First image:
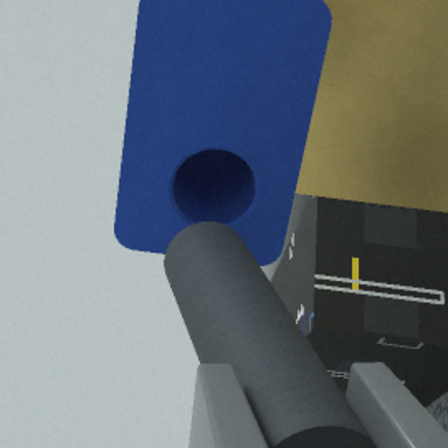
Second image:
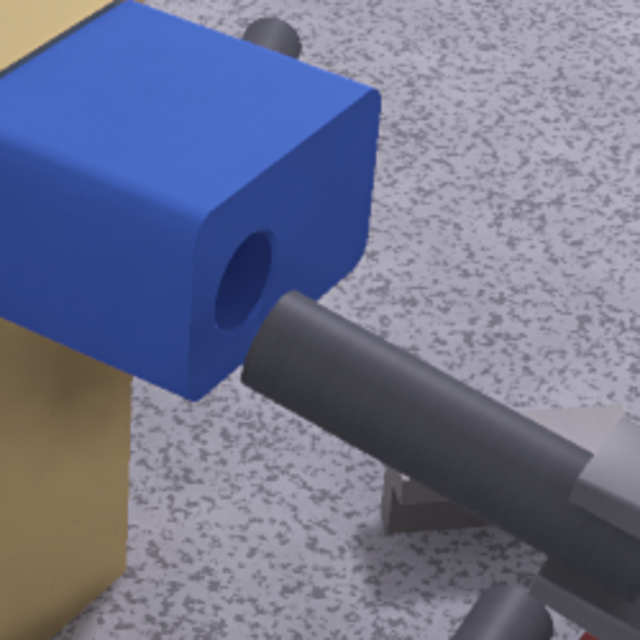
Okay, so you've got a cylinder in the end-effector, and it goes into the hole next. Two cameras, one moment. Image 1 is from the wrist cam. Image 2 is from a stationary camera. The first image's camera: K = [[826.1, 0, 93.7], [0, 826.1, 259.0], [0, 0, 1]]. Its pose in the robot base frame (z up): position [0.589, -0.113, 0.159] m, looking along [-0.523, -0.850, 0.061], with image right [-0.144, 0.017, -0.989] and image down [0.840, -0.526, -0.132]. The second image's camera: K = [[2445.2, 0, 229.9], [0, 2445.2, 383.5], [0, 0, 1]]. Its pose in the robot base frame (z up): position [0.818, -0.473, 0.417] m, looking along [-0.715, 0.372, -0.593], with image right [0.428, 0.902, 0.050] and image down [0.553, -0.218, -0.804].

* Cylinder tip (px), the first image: (205, 260)
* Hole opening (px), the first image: (214, 189)
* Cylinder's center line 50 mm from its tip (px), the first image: (258, 364)
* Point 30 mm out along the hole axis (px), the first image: (215, 239)
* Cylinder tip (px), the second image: (269, 338)
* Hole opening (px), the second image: (246, 283)
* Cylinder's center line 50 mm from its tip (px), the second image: (494, 462)
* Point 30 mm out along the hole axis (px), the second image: (375, 336)
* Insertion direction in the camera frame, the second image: [-0.83, -0.36, 0.42]
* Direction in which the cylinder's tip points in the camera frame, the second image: [-0.84, -0.47, 0.25]
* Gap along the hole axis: 1.4 cm
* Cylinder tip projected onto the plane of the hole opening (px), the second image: (209, 312)
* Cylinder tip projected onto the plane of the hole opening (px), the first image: (205, 236)

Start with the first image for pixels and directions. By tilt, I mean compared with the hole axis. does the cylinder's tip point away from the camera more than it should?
yes

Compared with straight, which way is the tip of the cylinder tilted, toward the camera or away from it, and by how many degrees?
Away from the camera, 2°

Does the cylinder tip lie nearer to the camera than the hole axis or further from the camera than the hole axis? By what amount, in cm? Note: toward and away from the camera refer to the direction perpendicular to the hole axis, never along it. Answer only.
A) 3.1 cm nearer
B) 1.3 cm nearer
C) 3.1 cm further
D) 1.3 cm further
D

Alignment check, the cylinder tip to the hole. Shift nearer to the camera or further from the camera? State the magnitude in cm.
Nearer, 1.3 cm

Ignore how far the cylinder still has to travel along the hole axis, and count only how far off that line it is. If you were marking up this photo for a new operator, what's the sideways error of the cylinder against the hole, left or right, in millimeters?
Left, 3 mm

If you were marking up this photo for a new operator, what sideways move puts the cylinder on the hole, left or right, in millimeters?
Right, 3 mm

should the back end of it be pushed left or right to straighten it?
left

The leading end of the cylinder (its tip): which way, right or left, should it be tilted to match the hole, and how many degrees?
Right, 12°

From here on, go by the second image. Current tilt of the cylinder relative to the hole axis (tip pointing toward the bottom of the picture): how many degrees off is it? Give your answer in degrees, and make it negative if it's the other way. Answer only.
-6

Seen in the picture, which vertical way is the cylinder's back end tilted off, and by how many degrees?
Down, 6°

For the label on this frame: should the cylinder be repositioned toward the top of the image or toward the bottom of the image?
Top

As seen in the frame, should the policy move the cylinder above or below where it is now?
Above
